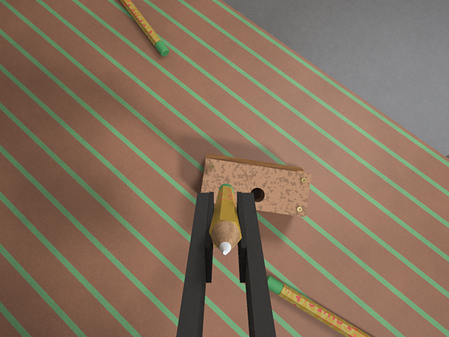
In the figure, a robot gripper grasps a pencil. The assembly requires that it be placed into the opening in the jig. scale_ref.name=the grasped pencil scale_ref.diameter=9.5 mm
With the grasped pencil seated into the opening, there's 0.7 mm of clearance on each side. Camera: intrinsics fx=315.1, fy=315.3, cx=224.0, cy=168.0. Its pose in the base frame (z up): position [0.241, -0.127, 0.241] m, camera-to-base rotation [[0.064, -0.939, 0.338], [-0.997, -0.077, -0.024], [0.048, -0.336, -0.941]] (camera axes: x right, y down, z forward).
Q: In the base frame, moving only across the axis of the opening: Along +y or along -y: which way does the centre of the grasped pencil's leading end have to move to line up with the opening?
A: -y
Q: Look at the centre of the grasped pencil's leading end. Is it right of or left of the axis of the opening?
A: Left
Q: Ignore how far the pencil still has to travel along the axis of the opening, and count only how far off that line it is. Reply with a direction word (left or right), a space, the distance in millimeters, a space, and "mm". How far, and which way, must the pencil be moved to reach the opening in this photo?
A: right 23.7 mm
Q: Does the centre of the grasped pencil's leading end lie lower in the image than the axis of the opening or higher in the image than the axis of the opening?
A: Higher
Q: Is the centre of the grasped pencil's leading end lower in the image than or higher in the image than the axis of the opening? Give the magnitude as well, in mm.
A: Higher, 4.7 mm
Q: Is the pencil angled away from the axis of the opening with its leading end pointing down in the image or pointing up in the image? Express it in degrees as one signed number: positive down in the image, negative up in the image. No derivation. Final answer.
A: -4
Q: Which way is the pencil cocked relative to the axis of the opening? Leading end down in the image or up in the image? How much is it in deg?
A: Up, 4 deg
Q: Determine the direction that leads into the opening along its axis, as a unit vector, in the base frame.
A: [0.31, -0.02, -0.95]
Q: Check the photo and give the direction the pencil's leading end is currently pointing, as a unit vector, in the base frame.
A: [0.37, -0.03, -0.93]
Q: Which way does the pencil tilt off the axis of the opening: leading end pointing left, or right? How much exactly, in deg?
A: 0 deg
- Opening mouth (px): [257, 194]
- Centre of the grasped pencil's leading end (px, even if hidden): [226, 190]
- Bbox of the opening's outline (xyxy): [250, 187, 264, 202]
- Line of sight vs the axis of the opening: 7 deg
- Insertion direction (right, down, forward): [0.00, 0.02, 1.00]
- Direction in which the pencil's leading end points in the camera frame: [0.01, -0.04, 1.00]
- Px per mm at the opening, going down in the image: 1.3
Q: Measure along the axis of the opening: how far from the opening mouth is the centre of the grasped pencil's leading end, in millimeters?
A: Can't tell exactly when looking along the axis: probably 17 to 42 mm. A look from the side would help.
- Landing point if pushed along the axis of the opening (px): [225, 188]
